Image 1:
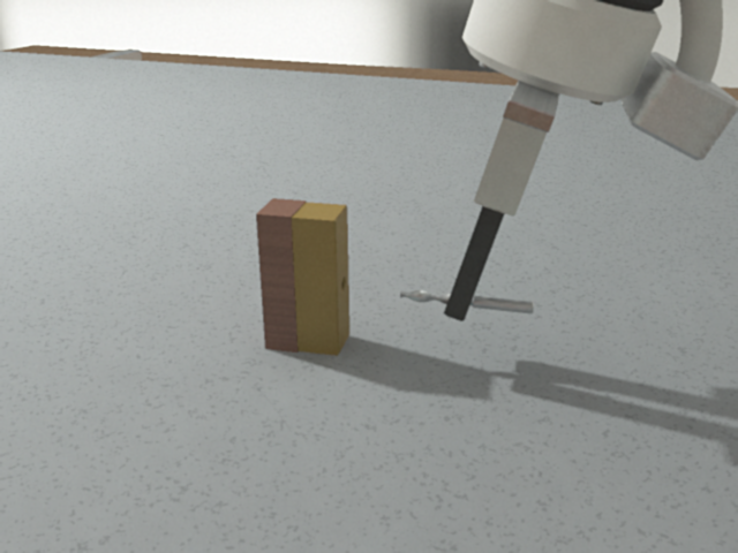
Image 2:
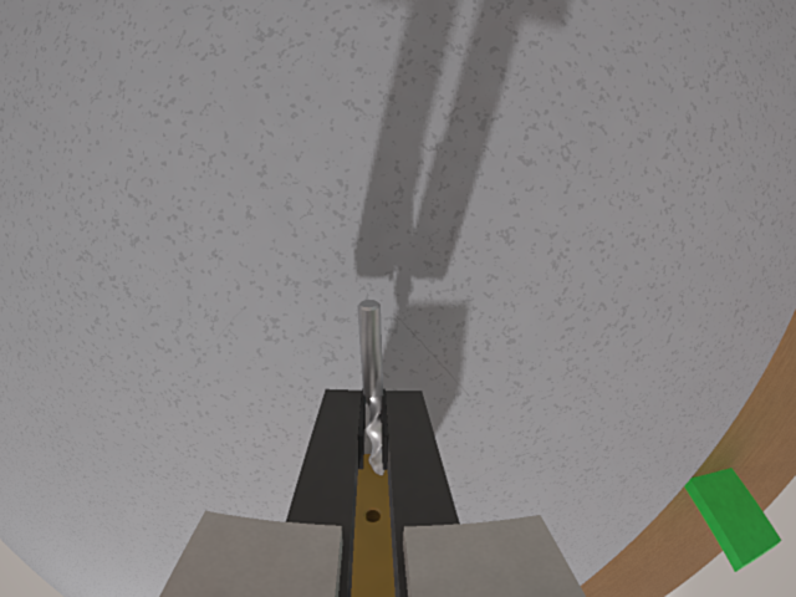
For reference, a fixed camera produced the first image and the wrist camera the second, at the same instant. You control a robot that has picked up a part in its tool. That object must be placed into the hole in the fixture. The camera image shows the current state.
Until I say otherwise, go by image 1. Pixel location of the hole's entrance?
(343, 284)

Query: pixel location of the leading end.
(400, 294)

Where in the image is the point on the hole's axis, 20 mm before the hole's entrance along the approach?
(387, 288)

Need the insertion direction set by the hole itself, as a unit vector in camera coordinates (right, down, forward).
[-0.97, -0.09, 0.21]

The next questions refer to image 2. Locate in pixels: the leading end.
(377, 469)

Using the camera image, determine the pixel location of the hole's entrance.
(372, 515)

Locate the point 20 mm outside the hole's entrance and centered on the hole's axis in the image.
(371, 484)

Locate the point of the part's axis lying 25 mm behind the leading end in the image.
(374, 411)

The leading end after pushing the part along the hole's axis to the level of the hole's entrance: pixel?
(378, 512)

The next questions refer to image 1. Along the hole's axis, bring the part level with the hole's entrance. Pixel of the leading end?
(342, 288)

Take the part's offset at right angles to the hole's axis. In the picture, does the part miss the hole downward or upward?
It misses downward in the picture.

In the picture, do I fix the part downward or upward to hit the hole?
Fix it upward in the picture.

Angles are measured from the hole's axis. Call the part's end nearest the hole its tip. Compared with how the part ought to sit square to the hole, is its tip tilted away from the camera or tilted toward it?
Toward it

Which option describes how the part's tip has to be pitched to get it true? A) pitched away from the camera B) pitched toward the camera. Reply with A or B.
A
